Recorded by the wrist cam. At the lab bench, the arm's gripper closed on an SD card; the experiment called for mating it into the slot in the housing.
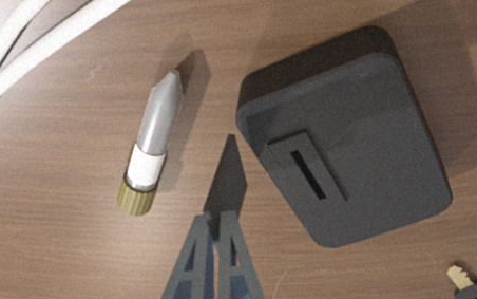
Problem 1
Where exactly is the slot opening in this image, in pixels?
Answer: (308, 176)
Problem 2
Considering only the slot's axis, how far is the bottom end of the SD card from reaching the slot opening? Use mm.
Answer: 3 mm
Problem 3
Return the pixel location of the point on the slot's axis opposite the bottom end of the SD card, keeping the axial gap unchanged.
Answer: (309, 181)
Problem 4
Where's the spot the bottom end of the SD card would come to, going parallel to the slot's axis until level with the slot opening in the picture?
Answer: (239, 155)
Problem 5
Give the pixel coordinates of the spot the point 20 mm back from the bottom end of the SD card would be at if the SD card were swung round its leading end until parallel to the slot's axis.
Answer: (232, 204)
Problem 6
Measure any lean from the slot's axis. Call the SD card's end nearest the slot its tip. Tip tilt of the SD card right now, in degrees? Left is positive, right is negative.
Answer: -7°
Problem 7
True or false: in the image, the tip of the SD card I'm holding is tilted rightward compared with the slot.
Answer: True
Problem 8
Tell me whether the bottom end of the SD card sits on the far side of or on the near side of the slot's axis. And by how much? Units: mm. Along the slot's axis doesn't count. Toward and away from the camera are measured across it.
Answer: 8 mm to the near side
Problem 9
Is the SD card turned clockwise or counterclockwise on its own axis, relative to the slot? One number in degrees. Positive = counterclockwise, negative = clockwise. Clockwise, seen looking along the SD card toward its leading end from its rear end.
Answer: -18
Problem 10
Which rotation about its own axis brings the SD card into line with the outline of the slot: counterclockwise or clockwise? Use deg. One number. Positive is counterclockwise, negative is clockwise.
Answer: 18
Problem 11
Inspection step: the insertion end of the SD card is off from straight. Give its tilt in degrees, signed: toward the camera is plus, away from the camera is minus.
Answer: 4°
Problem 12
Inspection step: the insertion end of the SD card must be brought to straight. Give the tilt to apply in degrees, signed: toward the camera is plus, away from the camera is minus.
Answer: -4°
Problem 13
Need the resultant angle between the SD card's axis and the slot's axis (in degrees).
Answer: 8
